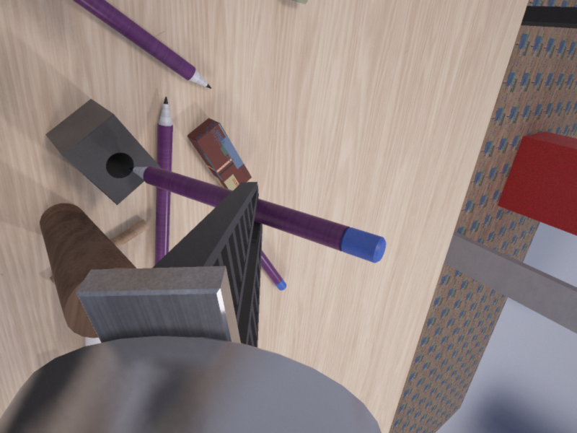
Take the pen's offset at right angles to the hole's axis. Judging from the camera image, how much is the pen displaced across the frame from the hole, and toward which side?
4.2 mm toward the right
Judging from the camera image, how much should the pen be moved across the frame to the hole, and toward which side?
4.2 mm toward the left
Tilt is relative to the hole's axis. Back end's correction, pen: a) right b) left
b
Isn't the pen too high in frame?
No
